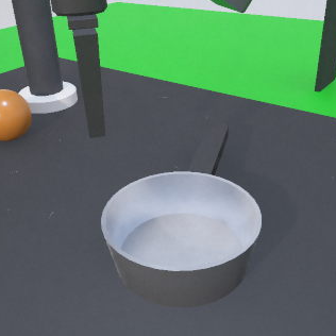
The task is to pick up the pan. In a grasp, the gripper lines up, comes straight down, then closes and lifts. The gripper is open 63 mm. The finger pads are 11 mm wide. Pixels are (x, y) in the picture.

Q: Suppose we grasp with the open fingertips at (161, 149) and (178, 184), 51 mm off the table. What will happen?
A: The fingers miss it, and close on air.
